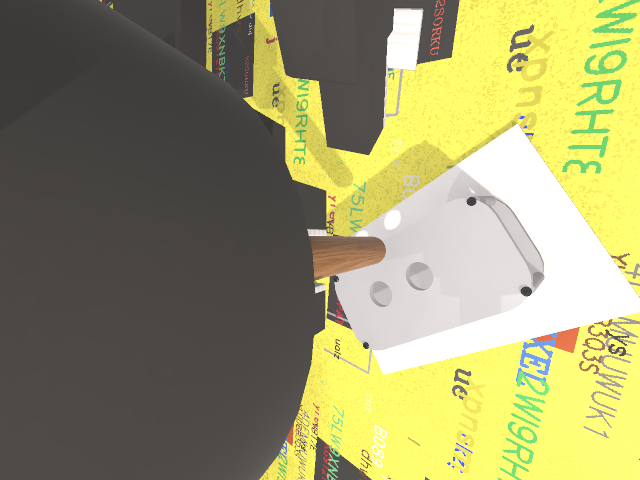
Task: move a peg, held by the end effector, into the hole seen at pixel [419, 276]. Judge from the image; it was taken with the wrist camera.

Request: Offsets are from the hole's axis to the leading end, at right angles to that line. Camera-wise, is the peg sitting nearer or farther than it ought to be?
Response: farther
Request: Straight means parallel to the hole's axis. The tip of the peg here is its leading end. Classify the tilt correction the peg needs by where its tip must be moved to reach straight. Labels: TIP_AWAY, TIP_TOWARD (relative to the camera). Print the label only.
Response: TIP_TOWARD
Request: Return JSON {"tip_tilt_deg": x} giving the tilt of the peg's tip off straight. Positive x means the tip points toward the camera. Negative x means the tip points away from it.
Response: {"tip_tilt_deg": -17}
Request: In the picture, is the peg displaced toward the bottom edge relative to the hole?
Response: No
